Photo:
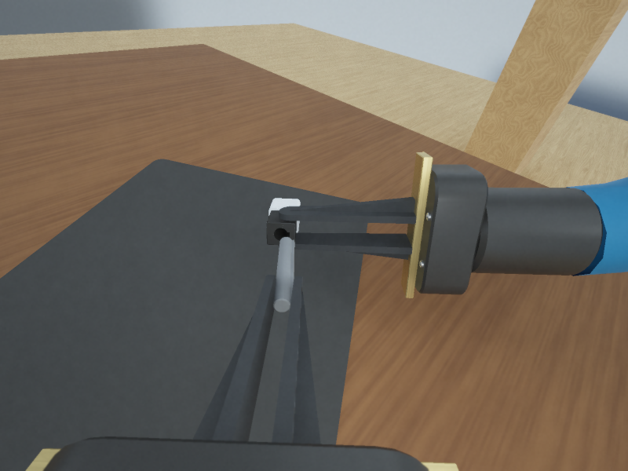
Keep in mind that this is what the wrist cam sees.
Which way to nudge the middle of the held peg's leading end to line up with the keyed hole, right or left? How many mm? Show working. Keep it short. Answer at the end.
Tip at (286, 242), keyed hole at (280, 234)
Gap along the axis ≈ 7.2 mm
Pushed straight in, it lands at (287, 237)
Its miss has a component of 6.7 px right
Scale that way ≈ 1.45 px/mm
Offset = 6.7 / 1.45 = 4.6 mm
=> 4.6 mm left
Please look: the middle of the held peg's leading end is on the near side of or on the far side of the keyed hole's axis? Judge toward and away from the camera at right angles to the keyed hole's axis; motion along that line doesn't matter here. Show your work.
Tip at (286, 242), keyed hole at (280, 234)
Gap along the axis ≈ 7.2 mm
Pushed straight in, it lands at (287, 237)
Its miss has a component of 2.0 px to the far side
Scale that way ≈ 1.31 px/mm
Offset = 2.0 / 1.31 = 1.5 mm
=> far side
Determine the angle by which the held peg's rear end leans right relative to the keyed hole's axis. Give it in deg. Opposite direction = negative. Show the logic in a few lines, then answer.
Tip at (286, 242)
50 mm back along its center line: (283, 286)
If it were straight, that would be at (278, 283)
The difference has a component of 4.9 px right
At about 1.9 px/mm, that's 4.9 / 1.9 = 2.6 mm
Its rear end leans asin(2.6 / 50) = 3° that way, so its tip points left
=> 3
